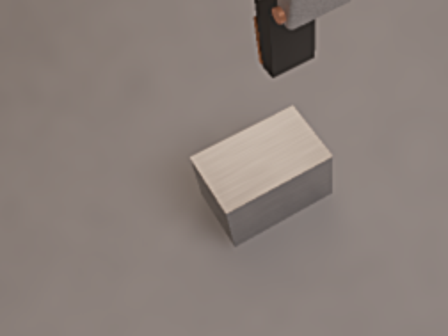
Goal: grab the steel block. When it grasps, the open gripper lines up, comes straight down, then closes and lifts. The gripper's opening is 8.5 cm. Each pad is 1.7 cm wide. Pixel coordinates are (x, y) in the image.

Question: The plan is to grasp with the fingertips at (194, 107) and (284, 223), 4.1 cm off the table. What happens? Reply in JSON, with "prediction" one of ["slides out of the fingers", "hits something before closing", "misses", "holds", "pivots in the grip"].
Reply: {"prediction": "misses"}
